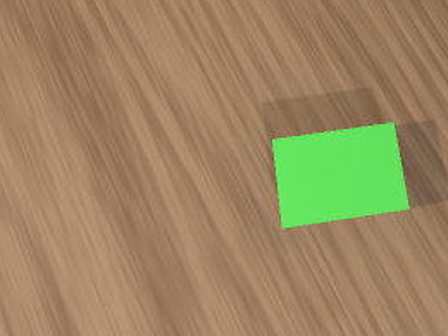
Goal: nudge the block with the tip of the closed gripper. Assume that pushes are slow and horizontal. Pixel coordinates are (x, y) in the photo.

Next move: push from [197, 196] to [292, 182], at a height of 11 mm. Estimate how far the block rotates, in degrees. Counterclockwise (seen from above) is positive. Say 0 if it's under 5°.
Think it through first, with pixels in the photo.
In the photo, it goes mostly right.
The center of mass is at [339, 176].
The push's line passes through the center of mass.
Pushing right, through the center of mass, slides it with almost no turn.
Answer: 0
